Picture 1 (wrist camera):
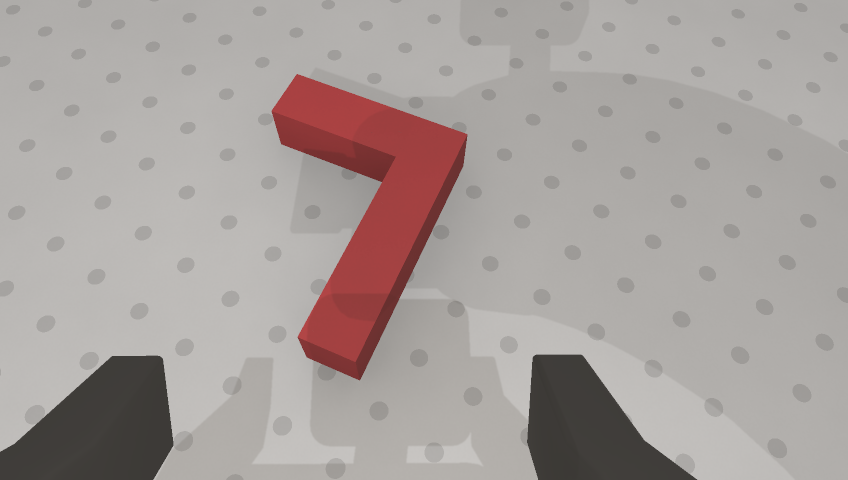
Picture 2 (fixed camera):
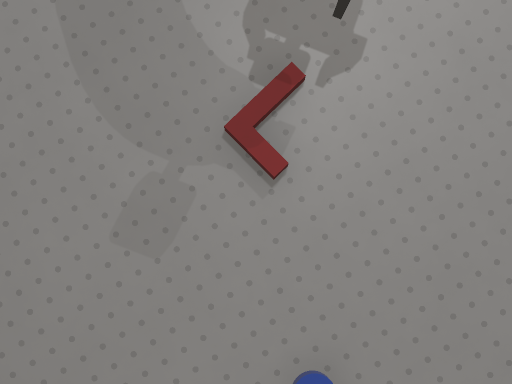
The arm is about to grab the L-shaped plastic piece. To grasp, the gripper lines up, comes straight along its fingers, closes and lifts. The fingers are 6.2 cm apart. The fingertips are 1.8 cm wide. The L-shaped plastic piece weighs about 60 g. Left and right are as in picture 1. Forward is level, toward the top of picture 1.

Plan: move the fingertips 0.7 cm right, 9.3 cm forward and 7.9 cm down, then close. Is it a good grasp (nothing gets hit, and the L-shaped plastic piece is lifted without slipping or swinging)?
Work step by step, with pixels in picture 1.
Open fingertips: (312, 190) and (490, 190)
Their height above the table: 2.9 cm
Way in: clear.
Between the pads: nothing. They close 0.1 cm to the side of it.
Answer: No
